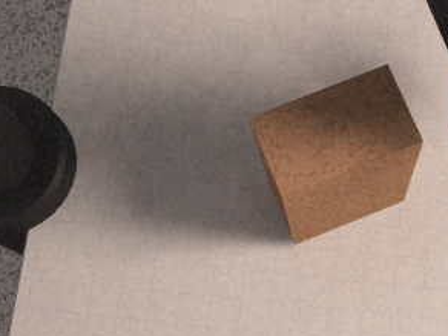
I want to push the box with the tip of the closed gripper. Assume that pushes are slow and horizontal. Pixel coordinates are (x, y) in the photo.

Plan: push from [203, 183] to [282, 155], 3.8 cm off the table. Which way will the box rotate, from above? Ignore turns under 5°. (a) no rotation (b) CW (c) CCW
b
